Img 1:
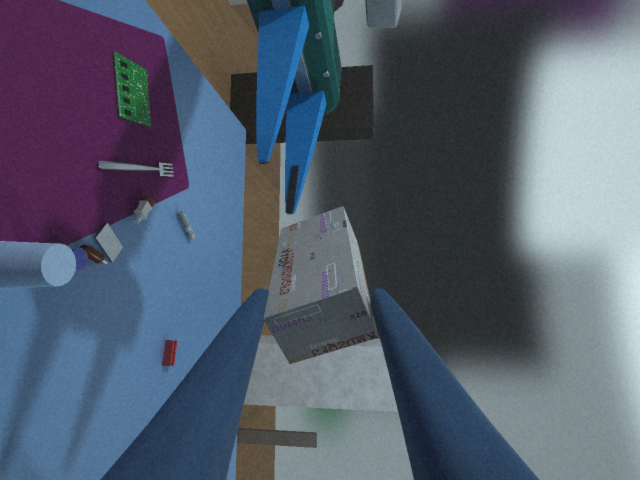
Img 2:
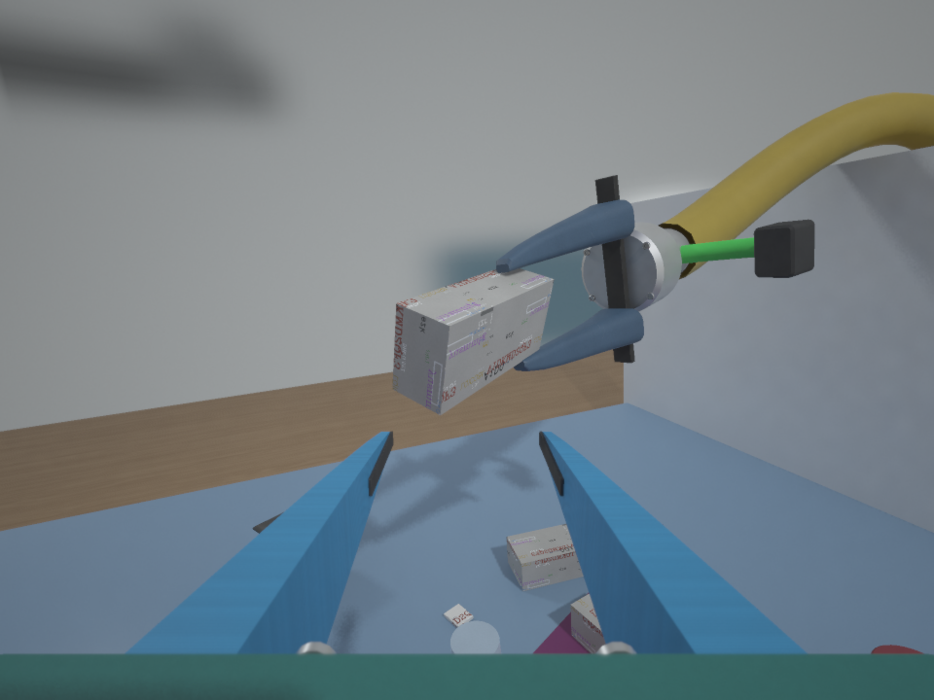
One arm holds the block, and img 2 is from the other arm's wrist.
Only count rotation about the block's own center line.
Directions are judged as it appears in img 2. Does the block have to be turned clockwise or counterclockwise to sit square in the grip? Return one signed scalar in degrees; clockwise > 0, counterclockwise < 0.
-21

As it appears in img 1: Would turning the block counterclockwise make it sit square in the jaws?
No

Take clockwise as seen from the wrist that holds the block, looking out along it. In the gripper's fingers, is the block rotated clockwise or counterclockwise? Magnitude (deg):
Counterclockwise, 21 deg

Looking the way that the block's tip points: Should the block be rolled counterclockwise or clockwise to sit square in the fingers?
Clockwise
